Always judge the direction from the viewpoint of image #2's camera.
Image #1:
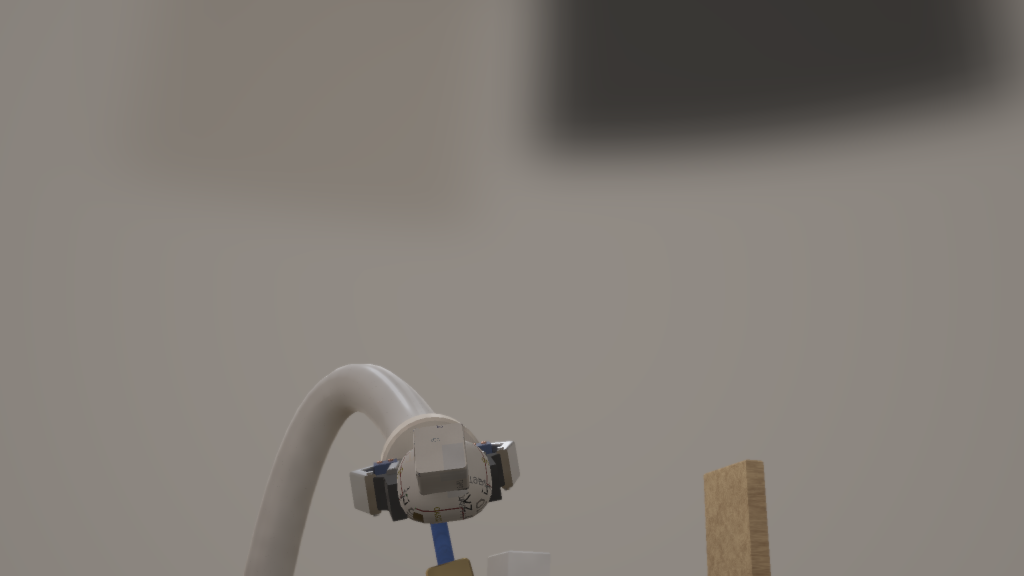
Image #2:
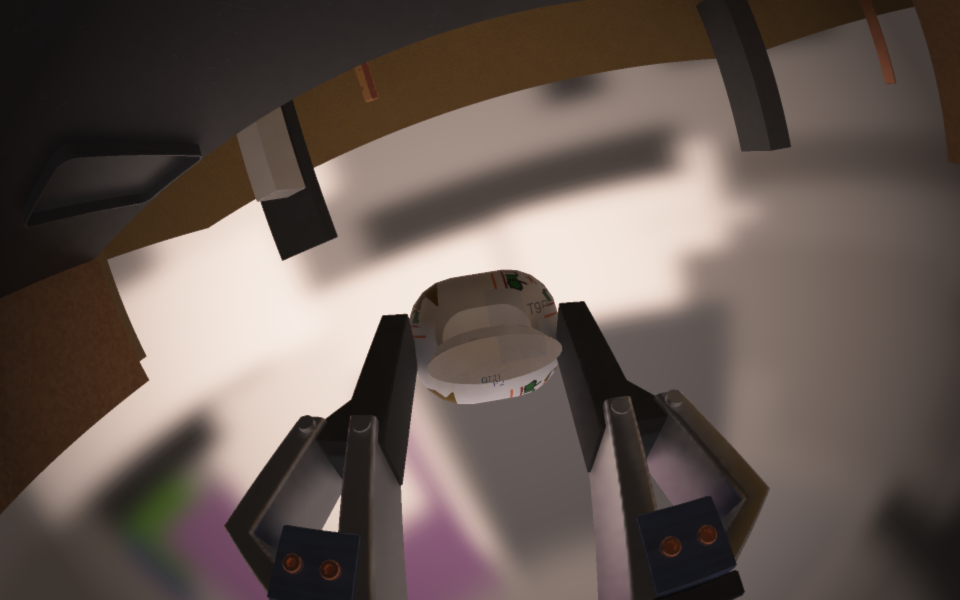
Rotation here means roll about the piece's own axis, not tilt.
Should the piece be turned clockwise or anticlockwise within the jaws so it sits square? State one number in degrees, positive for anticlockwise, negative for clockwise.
-5
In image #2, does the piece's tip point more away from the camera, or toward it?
Away
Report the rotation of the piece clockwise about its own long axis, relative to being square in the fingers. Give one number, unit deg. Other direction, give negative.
-5
